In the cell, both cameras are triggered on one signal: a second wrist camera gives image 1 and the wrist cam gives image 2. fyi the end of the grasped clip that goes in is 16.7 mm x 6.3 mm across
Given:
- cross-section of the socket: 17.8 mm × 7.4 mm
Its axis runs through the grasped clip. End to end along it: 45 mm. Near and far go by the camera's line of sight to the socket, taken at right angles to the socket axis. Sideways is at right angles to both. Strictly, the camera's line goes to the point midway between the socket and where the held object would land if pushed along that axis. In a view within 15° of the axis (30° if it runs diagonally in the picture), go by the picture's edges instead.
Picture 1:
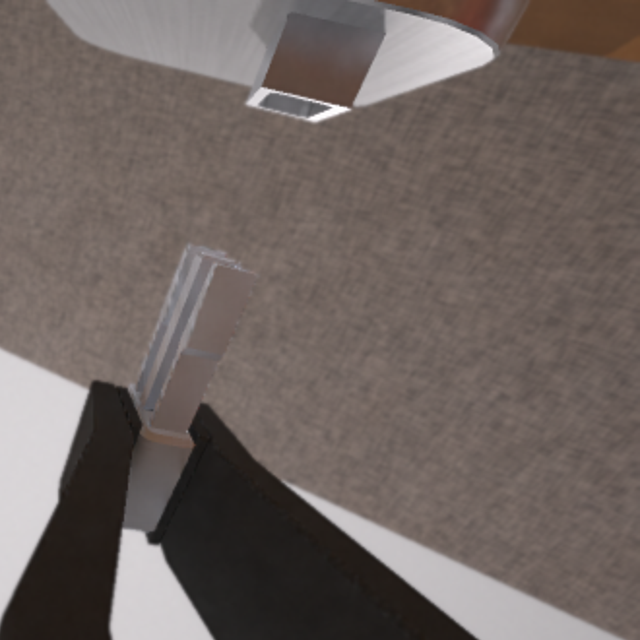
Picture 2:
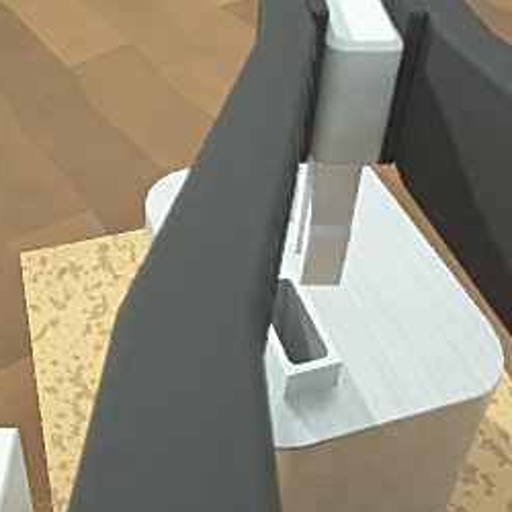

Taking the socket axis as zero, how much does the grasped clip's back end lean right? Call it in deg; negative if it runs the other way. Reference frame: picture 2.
0
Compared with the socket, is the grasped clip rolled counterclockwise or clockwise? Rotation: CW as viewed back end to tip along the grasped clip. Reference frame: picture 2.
Clockwise
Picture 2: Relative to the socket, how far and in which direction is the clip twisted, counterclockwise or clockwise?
It's twisted 16° clockwise.
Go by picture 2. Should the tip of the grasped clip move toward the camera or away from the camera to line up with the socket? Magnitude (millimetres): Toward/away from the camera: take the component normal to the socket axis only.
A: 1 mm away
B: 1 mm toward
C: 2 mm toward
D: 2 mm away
A
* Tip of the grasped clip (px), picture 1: [220, 257]
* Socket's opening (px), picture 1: [291, 106]
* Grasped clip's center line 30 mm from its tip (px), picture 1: [149, 431]
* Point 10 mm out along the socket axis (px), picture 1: [255, 190]
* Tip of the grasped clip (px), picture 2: [312, 248]
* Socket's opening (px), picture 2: [290, 318]
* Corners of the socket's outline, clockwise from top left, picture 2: [253, 284], [289, 276], [331, 356], [291, 366]
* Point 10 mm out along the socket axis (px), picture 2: [295, 280]
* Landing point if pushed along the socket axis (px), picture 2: [300, 325]
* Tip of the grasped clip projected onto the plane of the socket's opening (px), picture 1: [283, 102]
